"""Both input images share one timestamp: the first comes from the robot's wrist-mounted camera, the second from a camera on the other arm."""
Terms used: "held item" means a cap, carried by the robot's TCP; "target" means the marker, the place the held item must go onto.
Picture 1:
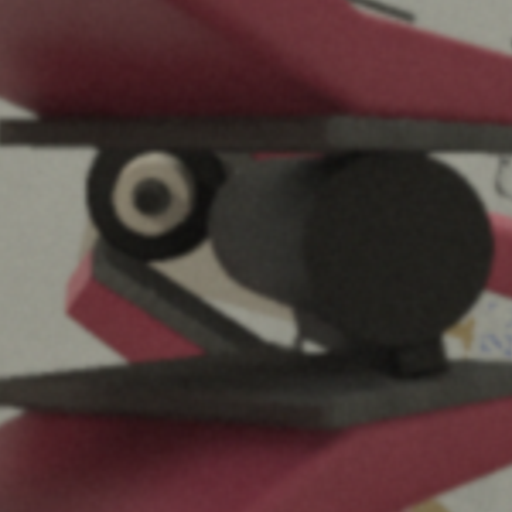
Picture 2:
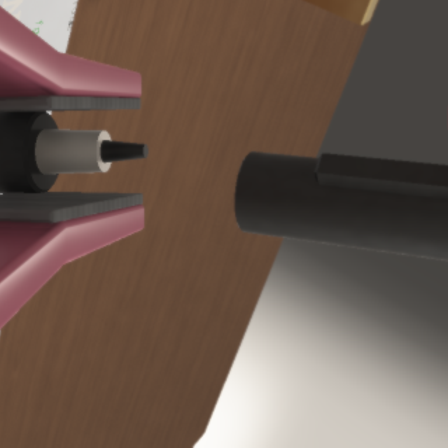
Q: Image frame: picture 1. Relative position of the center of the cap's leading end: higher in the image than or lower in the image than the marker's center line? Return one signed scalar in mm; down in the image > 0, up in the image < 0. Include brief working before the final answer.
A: Leading end at (278, 227), marker at (147, 201)
Gap along the axis ≈ 19.2 mm
Pushed straight on, it lands at (276, 214)
Its miss has a component of 13.7 px down in the image
Scale that way ≈ 10.94 px/mm
Offset = 13.7 / 10.94 = 1.3 mm
Final answer: 1.3
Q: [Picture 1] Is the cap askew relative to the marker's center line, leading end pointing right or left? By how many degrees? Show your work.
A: Leading end at (278, 227)
50 mm back along its center line: (384, 245)
If it were straight, that would be at (286, 278)
The difference has a component of 98.0 px right
At about 16.37 px/mm, that's 98.0 / 16.37 = 6.0 mm
Its rear end leans asin(6.0 / 50) = 7° that way, so its leading end points left
Final answer: left, 7°
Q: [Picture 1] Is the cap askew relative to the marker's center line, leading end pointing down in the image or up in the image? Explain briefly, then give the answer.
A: Leading end at (278, 227)
50 mm back along its center line: (384, 245)
If it were straight, that would be at (286, 278)
The difference has a component of 31.5 px up in the image
At about 16.31 px/mm, that's 31.5 / 16.31 = 1.9 mm
Its rear end leans asin(1.9 / 50) = 2° that way, so its leading end points down in the image
Final answer: down
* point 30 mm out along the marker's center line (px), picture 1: (129, 220)
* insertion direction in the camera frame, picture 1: [-0.12, -0.01, 0.99]
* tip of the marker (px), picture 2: (145, 151)
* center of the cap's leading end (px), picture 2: (247, 191)
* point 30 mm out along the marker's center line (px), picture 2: (334, 149)
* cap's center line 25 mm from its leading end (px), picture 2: (429, 213)
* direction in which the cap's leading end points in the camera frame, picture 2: [-0.89, -0.08, 0.44]
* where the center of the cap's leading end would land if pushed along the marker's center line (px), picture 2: (122, 190)
